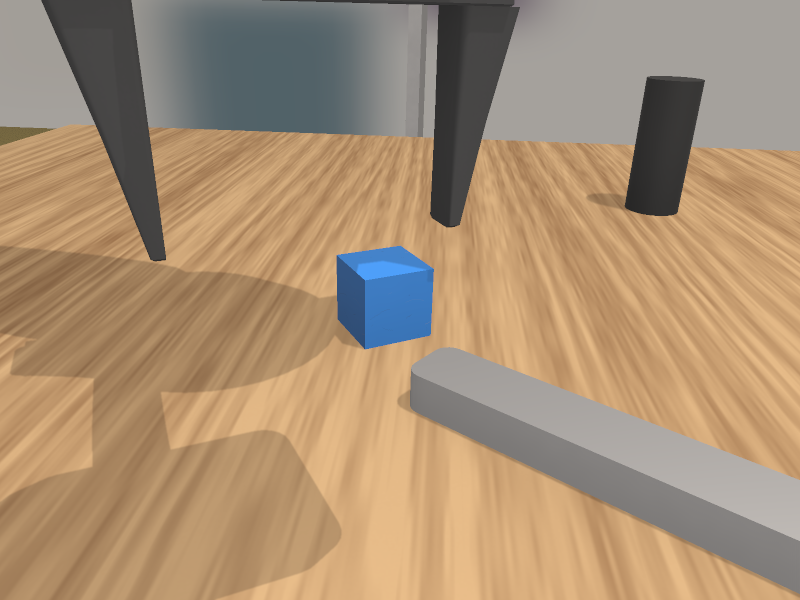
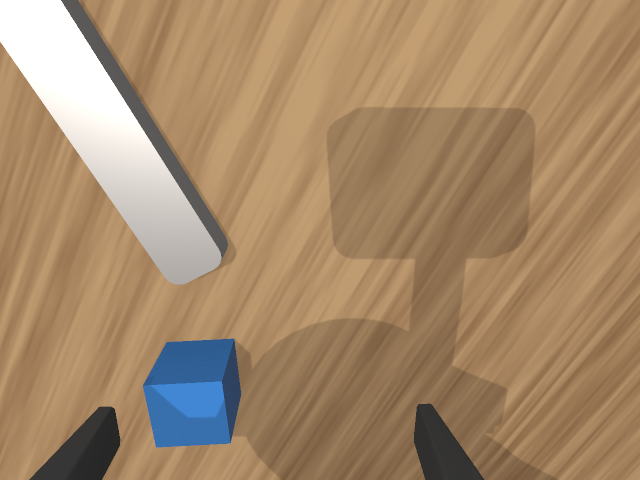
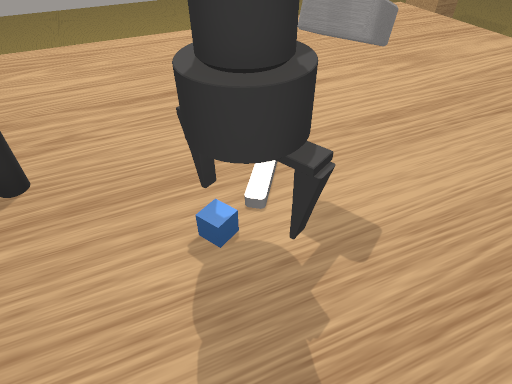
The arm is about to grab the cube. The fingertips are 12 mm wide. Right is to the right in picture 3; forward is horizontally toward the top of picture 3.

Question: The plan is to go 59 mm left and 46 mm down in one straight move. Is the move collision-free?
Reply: No.
